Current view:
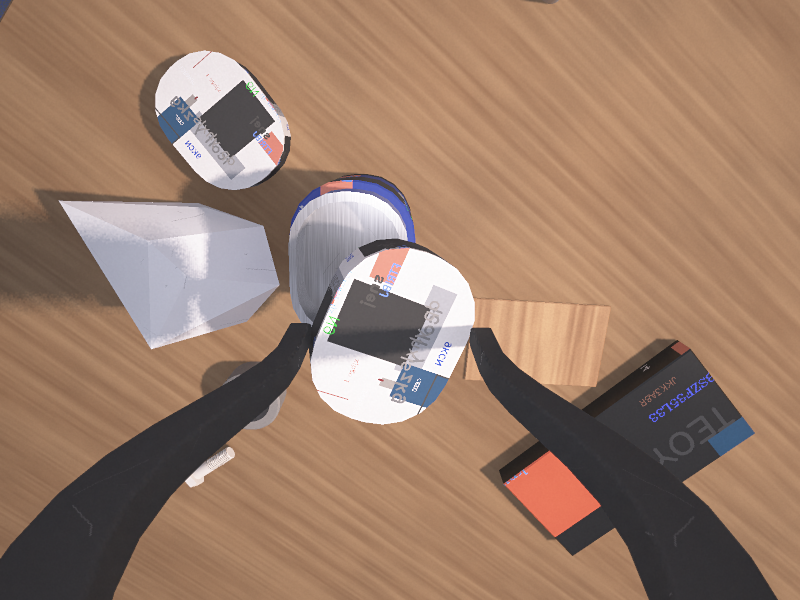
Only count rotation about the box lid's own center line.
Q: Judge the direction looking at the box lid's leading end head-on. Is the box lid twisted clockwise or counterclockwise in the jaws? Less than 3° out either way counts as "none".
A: counterclockwise
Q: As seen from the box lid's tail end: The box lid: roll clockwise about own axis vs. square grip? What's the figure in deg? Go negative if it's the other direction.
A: 23
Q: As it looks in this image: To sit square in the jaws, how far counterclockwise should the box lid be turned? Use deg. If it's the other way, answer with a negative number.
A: 23
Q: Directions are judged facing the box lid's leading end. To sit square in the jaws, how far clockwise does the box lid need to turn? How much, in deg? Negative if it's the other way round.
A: 23
